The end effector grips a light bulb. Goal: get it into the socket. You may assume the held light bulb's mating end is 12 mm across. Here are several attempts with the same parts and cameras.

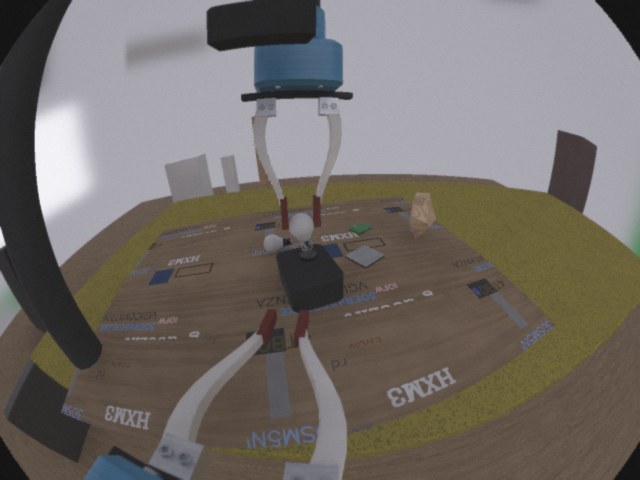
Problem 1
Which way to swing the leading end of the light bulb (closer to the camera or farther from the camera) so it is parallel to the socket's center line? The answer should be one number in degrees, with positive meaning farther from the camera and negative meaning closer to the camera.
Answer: -1
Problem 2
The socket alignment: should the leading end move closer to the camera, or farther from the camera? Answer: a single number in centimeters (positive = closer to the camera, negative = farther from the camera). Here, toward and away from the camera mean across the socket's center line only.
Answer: 0.0
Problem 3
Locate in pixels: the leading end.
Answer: x=307, y=247

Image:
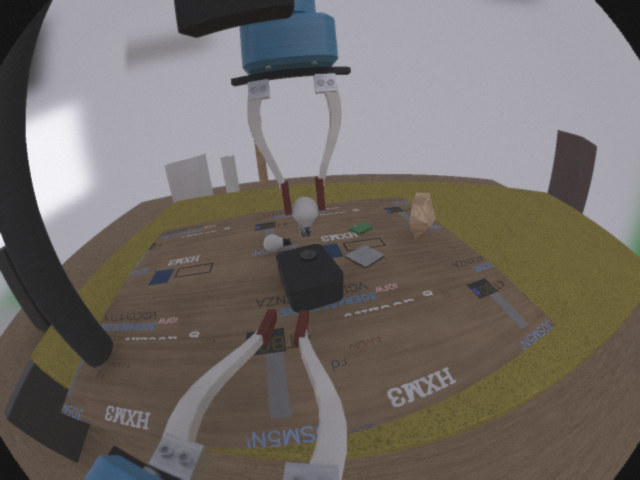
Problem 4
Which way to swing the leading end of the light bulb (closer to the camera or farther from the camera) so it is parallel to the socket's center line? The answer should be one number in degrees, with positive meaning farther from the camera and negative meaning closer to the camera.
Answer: 0
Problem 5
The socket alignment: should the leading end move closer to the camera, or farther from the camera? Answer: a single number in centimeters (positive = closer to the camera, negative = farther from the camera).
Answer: -0.4
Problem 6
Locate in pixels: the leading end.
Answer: x=305, y=235

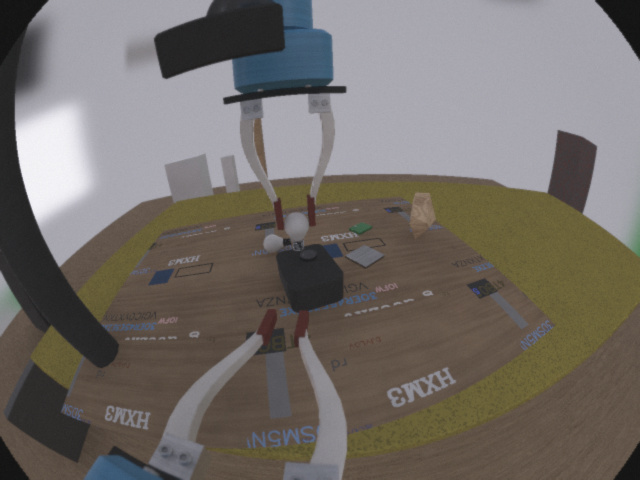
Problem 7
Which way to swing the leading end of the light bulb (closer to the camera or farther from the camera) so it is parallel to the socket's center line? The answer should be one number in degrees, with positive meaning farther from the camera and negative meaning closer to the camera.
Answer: 4
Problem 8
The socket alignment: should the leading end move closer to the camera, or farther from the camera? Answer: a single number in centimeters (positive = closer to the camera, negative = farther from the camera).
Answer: -0.1
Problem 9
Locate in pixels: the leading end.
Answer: x=298, y=248

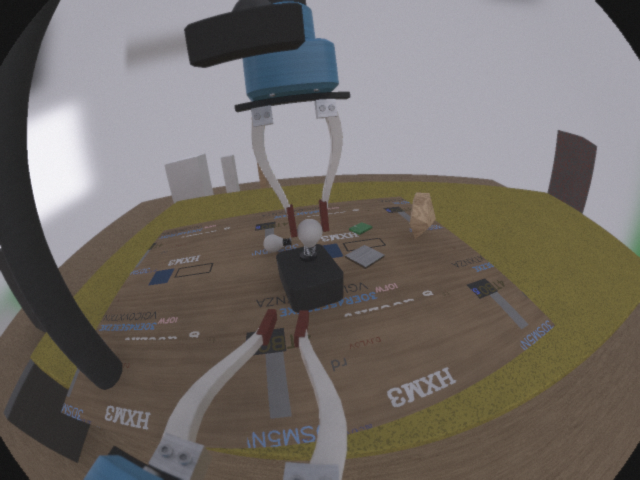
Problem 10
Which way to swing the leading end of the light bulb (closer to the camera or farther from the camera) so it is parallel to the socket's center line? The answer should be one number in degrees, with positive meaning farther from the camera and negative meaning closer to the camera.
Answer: -5
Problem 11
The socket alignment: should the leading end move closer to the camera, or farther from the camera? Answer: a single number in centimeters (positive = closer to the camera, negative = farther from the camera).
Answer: -0.3
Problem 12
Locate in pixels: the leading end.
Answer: x=309, y=253

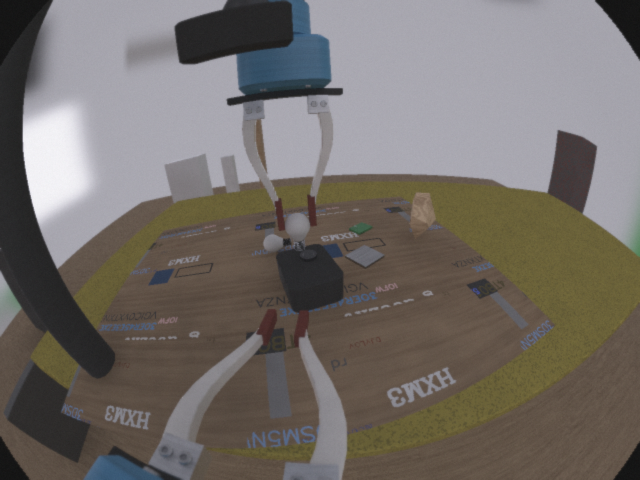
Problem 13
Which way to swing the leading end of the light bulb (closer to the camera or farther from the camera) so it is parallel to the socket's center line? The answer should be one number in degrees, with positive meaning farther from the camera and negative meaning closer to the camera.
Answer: 0
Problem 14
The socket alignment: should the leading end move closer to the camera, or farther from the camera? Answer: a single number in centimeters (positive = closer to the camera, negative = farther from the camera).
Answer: 0.1
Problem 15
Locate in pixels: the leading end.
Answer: x=300, y=248

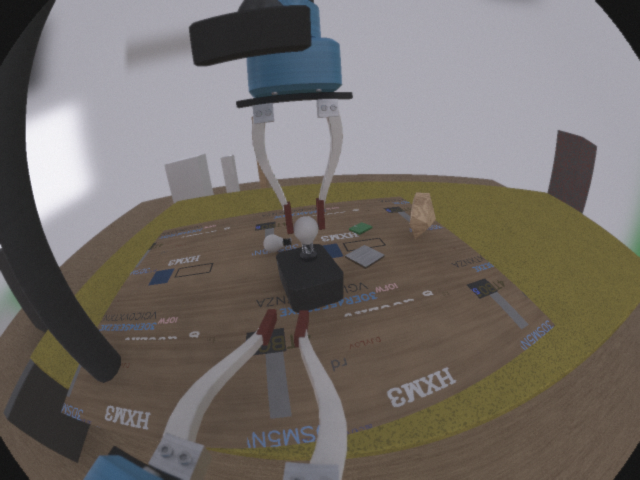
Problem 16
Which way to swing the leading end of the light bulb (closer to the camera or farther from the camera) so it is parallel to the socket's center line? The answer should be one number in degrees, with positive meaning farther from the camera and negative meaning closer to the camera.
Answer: 0
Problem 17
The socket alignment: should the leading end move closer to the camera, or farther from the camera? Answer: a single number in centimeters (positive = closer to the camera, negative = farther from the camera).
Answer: 0.0
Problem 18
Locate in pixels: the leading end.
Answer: x=308, y=251

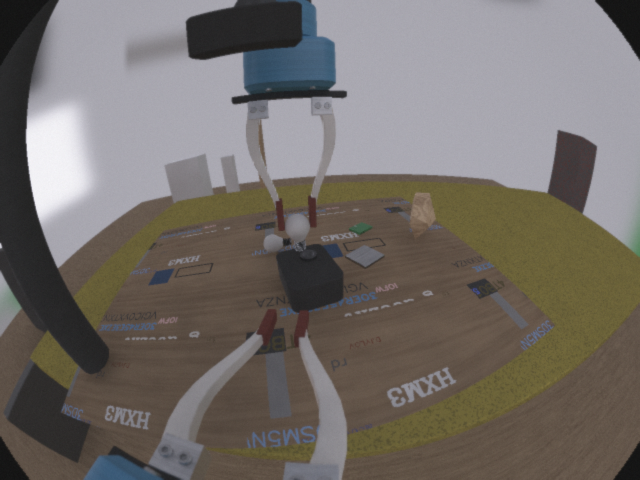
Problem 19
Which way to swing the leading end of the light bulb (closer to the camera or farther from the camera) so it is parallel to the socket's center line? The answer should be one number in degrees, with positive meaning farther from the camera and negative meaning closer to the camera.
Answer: -1
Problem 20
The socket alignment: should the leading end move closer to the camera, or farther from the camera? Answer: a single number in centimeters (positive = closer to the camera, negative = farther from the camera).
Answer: 0.2
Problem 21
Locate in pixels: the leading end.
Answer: x=300, y=248
